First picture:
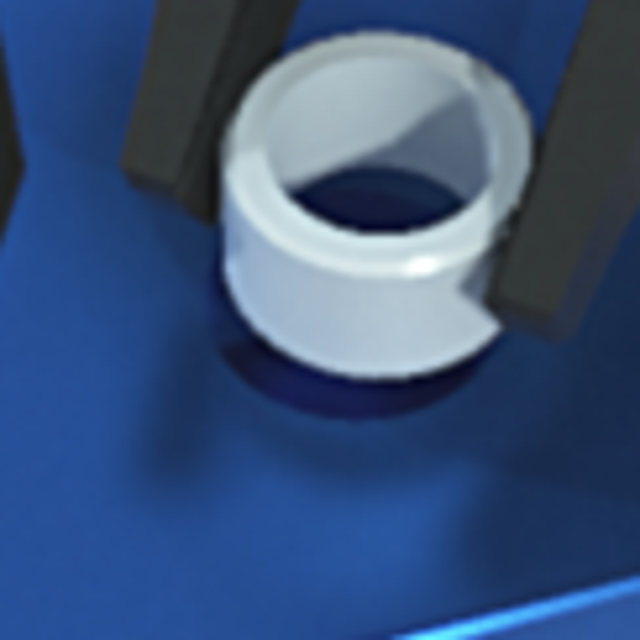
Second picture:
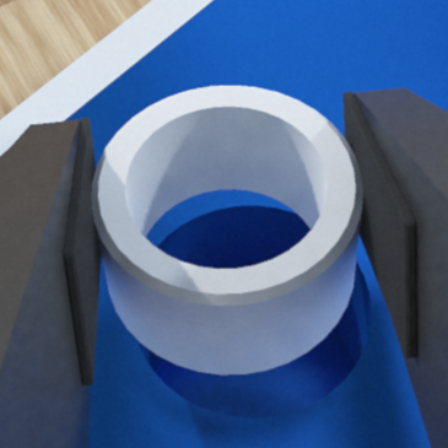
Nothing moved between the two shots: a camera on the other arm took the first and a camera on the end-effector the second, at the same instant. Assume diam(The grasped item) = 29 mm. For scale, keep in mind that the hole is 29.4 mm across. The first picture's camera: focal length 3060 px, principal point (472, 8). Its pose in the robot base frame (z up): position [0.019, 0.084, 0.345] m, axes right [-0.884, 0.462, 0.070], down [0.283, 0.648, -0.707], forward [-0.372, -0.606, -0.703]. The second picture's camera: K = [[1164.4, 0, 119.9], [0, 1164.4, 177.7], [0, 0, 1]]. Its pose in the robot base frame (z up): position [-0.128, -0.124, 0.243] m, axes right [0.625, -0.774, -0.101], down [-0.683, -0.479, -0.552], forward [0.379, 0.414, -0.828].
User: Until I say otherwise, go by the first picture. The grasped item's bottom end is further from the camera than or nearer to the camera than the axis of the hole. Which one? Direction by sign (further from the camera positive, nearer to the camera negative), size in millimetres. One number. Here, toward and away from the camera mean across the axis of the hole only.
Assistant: -1.6

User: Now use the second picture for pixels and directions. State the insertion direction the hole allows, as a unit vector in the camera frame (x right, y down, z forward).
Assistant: [0.10, 0.55, 0.83]

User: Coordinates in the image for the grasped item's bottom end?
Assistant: (229, 263)

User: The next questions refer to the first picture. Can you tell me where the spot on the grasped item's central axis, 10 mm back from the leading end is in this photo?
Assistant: (380, 185)

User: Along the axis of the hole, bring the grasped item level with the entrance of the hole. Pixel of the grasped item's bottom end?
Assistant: (372, 315)

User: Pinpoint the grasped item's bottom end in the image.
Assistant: (376, 251)

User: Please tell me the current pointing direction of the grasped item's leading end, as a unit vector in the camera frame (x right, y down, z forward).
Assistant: [-0.05, 0.68, 0.74]

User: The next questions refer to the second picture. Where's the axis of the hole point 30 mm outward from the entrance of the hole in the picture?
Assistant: (248, 170)

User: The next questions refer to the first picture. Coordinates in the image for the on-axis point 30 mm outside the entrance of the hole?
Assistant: (367, 90)

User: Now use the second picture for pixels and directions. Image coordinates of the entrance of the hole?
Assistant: (250, 305)

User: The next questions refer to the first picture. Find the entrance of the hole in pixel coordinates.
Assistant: (353, 301)

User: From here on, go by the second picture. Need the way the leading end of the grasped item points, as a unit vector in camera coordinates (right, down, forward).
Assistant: [0.10, 0.59, 0.80]

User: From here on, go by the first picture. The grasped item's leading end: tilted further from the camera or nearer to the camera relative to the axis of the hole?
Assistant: Further

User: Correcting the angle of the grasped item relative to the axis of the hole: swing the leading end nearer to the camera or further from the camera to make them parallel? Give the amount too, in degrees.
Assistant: 3° nearer

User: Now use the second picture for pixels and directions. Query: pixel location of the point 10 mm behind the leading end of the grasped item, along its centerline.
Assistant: (226, 214)

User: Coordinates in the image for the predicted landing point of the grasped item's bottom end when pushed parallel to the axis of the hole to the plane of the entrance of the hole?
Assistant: (231, 300)
